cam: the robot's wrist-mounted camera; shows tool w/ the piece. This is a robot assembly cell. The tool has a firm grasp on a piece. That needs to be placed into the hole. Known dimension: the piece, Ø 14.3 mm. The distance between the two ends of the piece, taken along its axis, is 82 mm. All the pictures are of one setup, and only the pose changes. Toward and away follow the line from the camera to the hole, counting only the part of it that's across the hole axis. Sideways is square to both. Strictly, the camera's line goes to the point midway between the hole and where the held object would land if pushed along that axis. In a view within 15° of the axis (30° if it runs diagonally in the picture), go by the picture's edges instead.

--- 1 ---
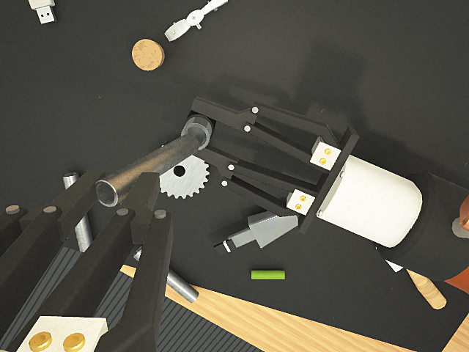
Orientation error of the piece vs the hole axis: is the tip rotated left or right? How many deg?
20 degrees right
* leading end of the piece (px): (189, 143)
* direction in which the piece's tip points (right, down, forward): [0.38, -0.37, 0.85]
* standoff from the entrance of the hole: 13.9 mm

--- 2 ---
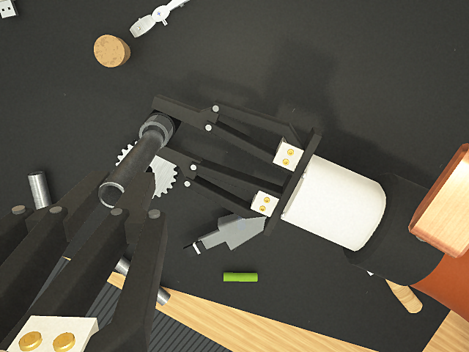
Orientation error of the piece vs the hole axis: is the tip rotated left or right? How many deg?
0 degrees
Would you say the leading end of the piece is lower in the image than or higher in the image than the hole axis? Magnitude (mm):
1.9 mm lower
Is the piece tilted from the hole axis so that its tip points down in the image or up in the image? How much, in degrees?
0 degrees
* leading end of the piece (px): (153, 139)
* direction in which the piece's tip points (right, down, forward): [0.02, -0.41, 0.91]
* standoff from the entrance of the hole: 2.1 mm

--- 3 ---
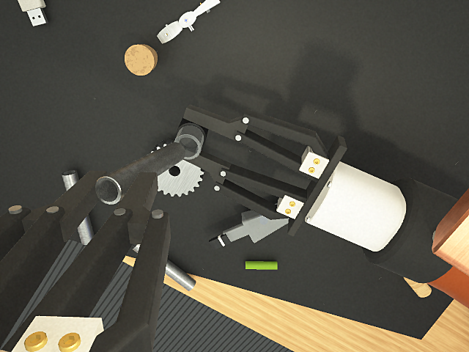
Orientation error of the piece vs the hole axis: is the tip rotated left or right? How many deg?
16 degrees right
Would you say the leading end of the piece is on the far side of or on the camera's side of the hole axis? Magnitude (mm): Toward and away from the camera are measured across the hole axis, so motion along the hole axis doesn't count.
0.6 mm to the camera's side
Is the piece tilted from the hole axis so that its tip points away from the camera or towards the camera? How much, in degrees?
7 degrees away
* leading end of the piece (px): (175, 152)
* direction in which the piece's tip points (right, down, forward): [0.23, -0.28, 0.93]
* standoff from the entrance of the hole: 14.4 mm

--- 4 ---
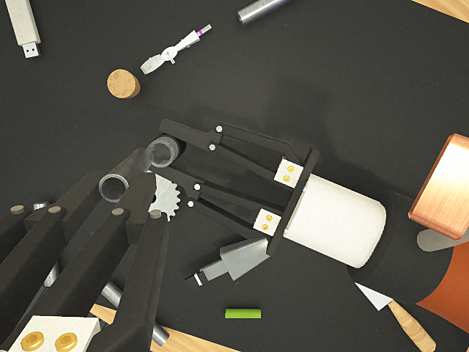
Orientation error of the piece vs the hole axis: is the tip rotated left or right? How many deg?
6 degrees left
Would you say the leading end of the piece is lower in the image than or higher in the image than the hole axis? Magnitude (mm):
0.4 mm lower
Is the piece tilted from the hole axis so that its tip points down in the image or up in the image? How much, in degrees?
1 degree down
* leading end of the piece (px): (143, 157)
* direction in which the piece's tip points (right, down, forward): [-0.08, -0.23, 0.97]
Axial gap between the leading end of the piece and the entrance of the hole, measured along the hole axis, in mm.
Unclear from this far: about 0 to 20 mm. A closer look would settle it.

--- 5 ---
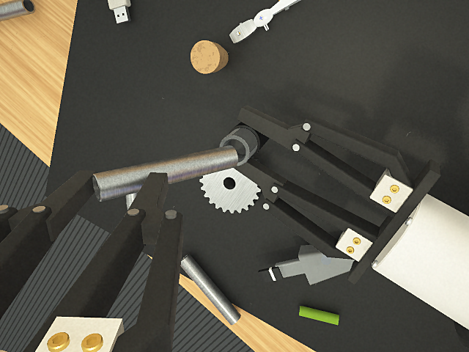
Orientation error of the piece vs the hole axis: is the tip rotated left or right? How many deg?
34 degrees right
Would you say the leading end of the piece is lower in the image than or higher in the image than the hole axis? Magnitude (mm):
1.9 mm lower
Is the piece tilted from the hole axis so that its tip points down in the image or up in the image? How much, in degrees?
1 degree down
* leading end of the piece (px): (231, 156)
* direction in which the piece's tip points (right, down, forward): [0.81, -0.22, 0.54]
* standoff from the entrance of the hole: 5.0 mm
